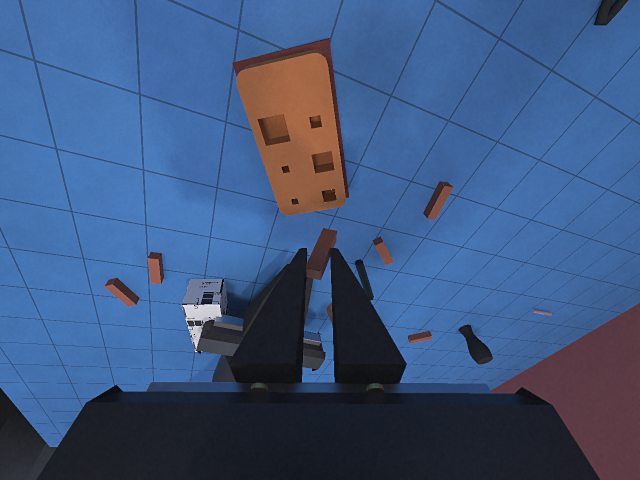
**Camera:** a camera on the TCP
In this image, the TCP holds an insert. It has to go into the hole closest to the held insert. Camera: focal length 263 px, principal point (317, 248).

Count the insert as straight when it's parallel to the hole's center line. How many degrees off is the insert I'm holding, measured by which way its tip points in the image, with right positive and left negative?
19°
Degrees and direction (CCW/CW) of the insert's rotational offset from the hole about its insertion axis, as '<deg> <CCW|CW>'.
10 CW
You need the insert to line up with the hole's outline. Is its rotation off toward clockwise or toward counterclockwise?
It's off toward clockwise.
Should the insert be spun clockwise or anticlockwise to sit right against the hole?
anticlockwise
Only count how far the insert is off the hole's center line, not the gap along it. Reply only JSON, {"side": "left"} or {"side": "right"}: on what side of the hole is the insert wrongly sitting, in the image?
{"side": "left"}
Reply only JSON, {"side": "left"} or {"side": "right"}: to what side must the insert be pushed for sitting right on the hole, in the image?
{"side": "right"}
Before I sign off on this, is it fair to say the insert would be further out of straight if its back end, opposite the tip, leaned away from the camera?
Yes
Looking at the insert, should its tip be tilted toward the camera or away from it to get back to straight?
away
